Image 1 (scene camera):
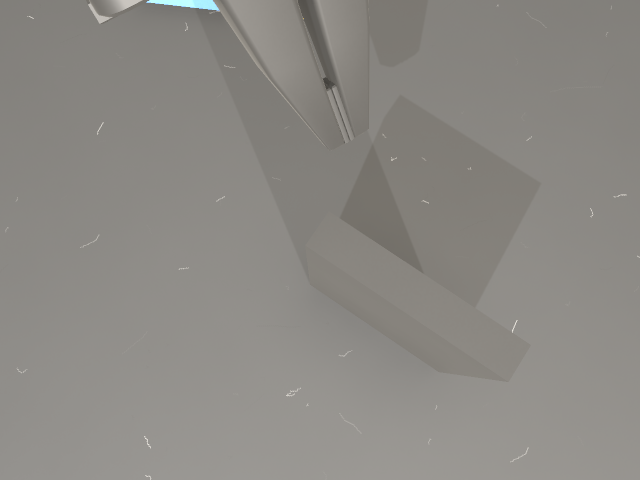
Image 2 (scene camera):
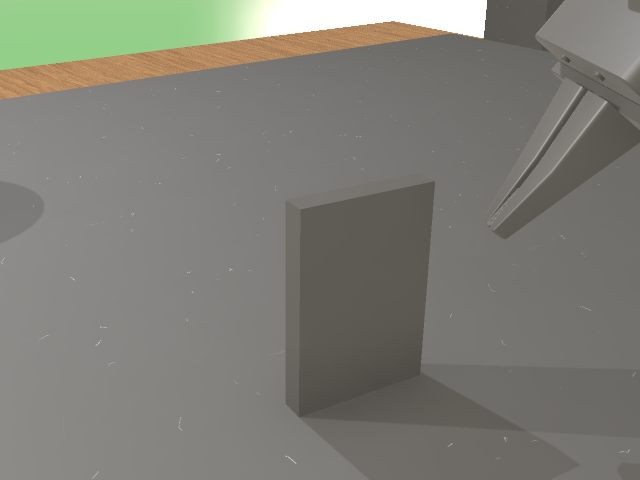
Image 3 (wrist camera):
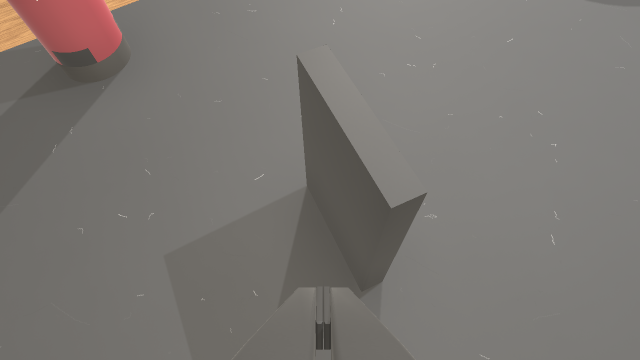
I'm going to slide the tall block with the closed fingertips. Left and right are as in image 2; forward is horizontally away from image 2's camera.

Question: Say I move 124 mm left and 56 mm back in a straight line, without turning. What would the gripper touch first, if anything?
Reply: Nothing
